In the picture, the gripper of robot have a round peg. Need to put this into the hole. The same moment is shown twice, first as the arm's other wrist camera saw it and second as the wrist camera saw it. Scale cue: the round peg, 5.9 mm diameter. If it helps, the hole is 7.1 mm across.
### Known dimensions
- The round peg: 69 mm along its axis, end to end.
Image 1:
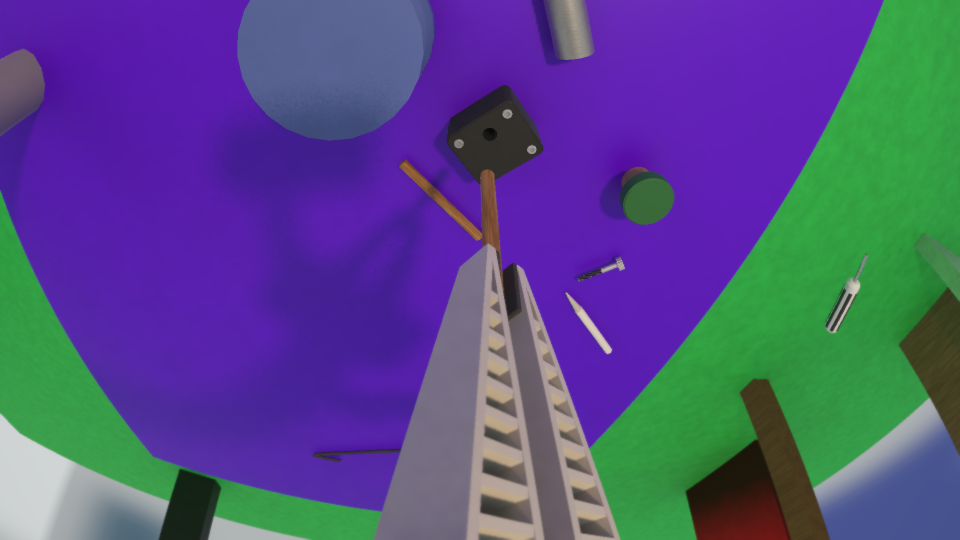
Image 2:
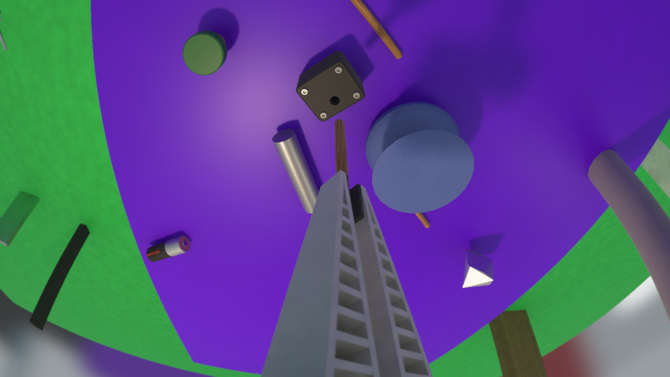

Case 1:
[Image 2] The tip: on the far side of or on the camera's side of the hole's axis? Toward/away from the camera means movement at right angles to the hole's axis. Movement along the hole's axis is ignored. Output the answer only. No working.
camera's side
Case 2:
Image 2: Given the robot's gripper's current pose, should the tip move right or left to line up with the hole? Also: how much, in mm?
2 mm left
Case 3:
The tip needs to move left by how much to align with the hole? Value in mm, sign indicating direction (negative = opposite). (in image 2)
2
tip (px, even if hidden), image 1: (487, 174)
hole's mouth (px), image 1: (489, 134)
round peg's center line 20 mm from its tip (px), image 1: (488, 200)
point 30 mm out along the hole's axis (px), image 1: (492, 162)
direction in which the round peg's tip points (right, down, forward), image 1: [-0.02, -0.64, 0.76]
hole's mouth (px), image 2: (334, 100)
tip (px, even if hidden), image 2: (339, 122)
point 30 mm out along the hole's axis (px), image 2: (335, 121)
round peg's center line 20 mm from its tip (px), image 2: (340, 140)
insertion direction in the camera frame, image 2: [-0.02, -0.64, 0.76]
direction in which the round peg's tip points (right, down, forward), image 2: [-0.02, -0.64, 0.76]
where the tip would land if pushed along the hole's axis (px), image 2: (338, 97)
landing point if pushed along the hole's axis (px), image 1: (485, 139)
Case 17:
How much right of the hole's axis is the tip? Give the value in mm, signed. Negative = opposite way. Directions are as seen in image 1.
-2
